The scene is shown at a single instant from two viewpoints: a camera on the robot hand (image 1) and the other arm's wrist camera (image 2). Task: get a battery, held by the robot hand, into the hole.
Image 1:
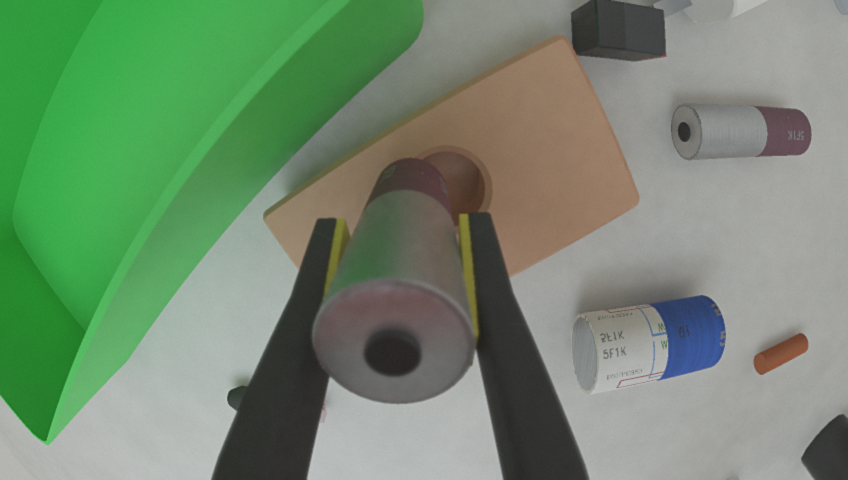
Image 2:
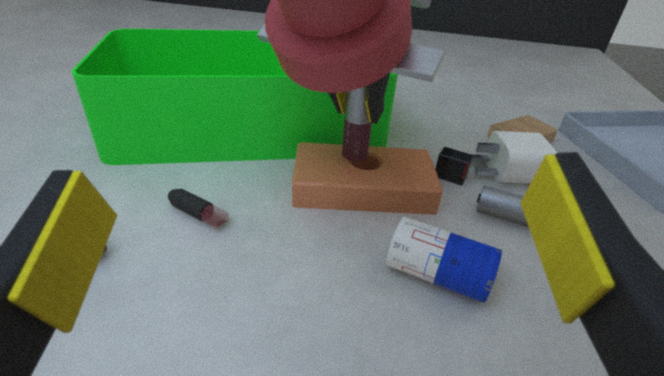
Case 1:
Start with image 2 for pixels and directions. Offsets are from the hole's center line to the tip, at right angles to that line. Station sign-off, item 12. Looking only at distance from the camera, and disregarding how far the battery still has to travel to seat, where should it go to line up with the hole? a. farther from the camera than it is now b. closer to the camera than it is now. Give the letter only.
b
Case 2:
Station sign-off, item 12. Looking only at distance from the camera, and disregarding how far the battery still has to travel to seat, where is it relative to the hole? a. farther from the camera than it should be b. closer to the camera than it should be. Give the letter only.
a
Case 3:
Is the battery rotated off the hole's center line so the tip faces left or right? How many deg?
0 degrees
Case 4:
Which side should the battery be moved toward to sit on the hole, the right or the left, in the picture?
right
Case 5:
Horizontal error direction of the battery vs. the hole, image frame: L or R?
L
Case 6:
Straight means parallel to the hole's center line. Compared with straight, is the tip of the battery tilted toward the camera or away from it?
The tip is tilted 4° away from the camera.
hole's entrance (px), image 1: (446, 191)
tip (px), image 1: (410, 192)
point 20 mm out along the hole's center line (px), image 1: (448, 209)
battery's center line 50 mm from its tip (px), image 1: (401, 275)
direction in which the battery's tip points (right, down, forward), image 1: [0.00, -0.40, 0.92]
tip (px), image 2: (354, 154)
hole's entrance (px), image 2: (365, 160)
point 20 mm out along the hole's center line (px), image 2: (368, 138)
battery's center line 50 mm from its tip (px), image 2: (360, 97)
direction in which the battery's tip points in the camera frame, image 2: [-0.05, 0.77, 0.64]
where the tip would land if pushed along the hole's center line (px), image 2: (354, 156)
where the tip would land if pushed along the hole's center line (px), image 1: (411, 191)
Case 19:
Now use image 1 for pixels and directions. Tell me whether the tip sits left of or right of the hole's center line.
left
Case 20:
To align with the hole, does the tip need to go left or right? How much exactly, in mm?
right, 10.4 mm
